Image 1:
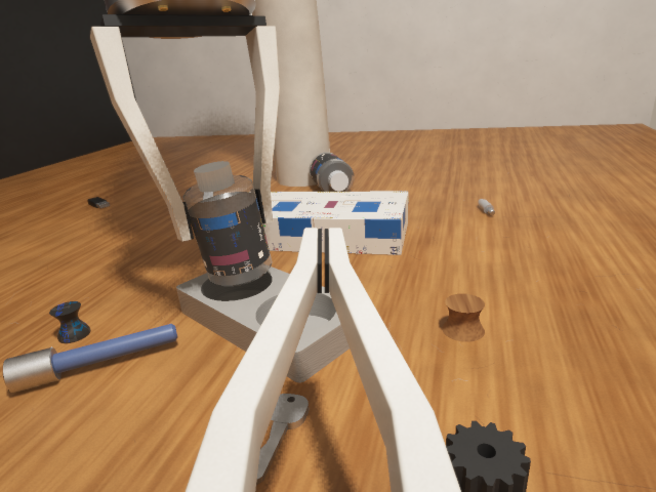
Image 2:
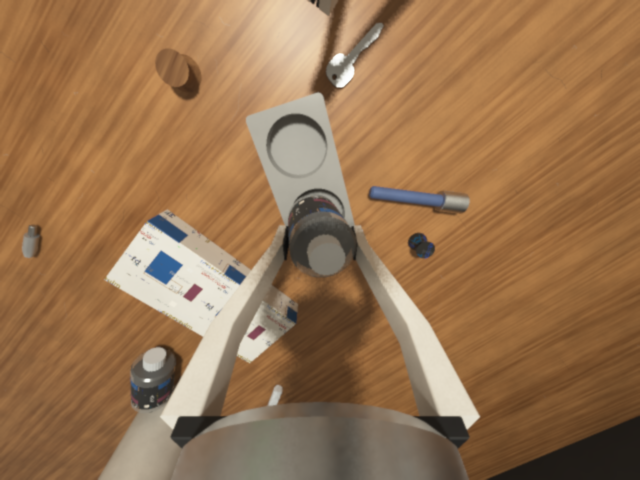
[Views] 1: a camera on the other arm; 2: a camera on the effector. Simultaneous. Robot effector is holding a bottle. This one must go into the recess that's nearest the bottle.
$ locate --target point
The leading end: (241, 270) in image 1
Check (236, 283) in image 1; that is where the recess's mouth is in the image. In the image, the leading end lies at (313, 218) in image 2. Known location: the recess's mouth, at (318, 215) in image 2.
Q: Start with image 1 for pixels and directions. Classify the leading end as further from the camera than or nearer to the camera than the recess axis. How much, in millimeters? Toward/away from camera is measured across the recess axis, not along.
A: Further, 1 mm
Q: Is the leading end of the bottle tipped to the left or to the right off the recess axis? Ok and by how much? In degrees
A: Right, 6°
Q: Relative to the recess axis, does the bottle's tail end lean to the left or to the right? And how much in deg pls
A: Left, 6°
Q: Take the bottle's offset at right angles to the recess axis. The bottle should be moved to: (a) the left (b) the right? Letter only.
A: a
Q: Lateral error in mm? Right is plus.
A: 4 mm
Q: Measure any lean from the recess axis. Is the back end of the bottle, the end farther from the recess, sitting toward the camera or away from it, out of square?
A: Toward the camera
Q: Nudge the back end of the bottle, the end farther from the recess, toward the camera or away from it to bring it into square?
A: Away from it
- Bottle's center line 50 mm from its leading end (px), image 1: (221, 200)
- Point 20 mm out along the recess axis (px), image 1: (232, 256)
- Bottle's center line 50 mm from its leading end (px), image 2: (321, 243)
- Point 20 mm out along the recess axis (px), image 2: (318, 223)
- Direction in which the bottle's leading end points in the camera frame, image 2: [-0.14, -0.41, 0.90]
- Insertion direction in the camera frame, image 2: [-0.04, -0.41, 0.91]
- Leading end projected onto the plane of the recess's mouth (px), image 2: (313, 215)
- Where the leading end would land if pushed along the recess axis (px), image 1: (242, 281)
